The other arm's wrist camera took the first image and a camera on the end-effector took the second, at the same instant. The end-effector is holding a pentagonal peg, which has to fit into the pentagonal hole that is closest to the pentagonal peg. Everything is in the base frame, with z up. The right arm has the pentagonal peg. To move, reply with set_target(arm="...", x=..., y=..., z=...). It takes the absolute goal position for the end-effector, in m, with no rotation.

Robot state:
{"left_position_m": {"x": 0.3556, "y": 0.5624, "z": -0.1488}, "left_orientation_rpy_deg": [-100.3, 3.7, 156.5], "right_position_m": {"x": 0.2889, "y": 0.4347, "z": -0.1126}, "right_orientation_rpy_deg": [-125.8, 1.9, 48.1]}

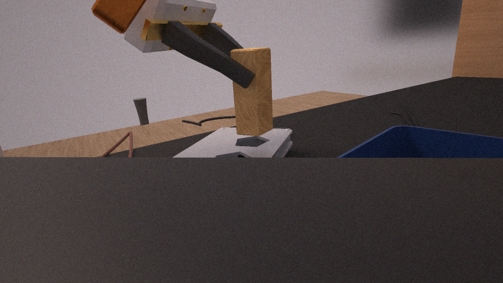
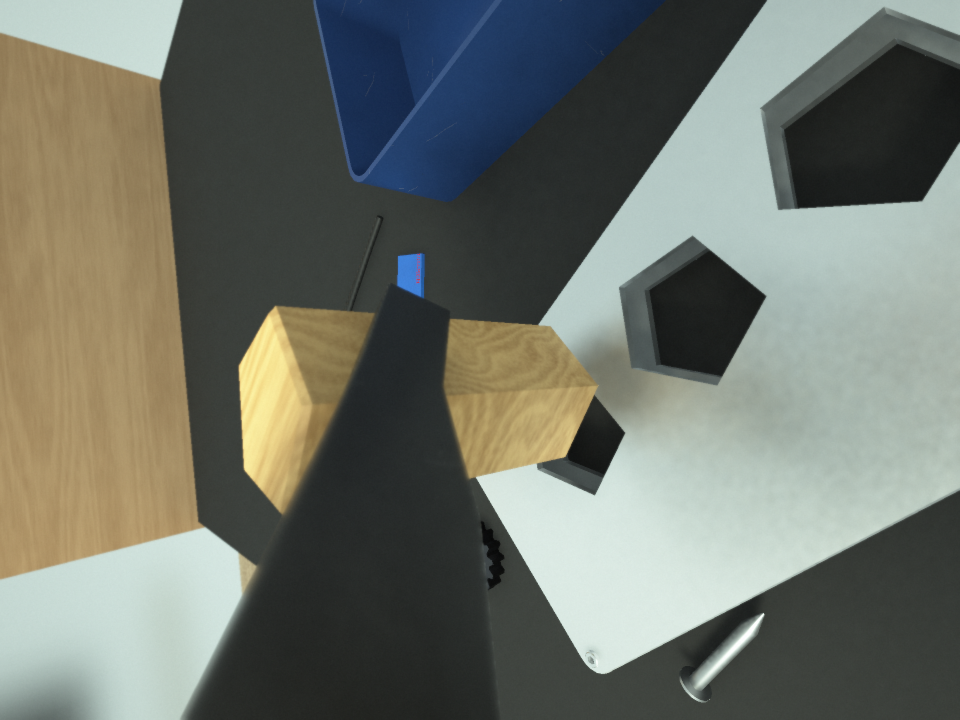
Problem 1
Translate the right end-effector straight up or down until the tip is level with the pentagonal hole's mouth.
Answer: set_target(arm="right", x=0.2889, y=0.4347, z=-0.1293)

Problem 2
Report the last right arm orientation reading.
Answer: [-125.8, 1.9, 48.1]

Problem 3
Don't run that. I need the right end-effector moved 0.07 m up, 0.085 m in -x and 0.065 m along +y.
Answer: set_target(arm="right", x=0.2039, y=0.4997, z=-0.0426)
